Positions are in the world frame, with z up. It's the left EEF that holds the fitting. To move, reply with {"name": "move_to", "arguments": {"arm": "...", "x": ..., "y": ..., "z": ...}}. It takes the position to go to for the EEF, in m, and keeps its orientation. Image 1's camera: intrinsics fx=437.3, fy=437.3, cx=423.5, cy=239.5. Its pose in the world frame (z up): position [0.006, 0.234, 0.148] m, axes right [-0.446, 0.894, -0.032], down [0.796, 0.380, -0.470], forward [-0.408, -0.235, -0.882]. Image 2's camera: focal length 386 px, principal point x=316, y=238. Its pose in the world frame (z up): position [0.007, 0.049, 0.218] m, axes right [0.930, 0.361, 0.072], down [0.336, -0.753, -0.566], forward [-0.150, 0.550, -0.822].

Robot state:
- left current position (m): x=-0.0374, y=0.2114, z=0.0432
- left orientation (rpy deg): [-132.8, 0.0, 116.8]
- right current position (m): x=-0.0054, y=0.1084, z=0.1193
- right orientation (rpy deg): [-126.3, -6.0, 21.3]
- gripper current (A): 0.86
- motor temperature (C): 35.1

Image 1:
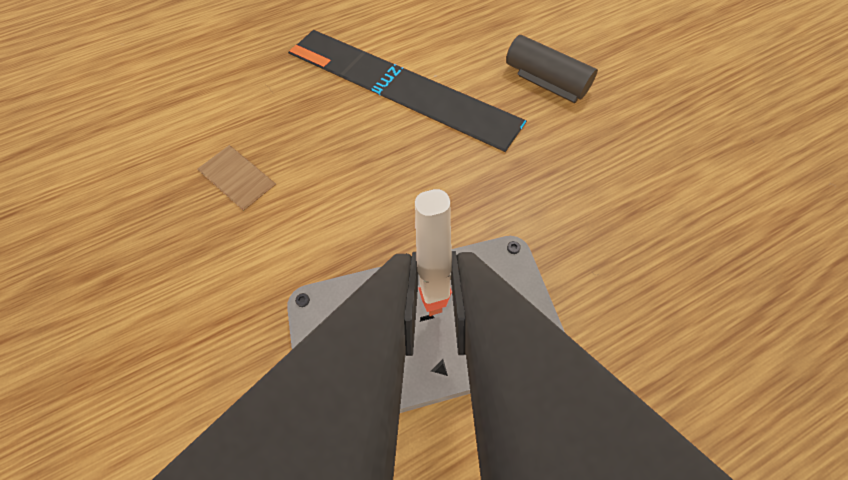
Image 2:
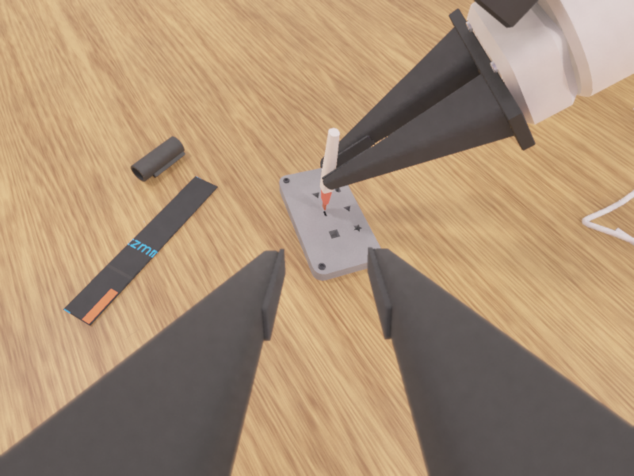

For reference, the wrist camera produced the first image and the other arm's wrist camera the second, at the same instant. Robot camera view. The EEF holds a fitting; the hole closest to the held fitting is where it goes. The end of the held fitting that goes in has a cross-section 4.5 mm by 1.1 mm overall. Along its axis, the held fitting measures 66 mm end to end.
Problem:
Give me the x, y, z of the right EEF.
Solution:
x=-0.0054, y=0.1084, z=0.1193
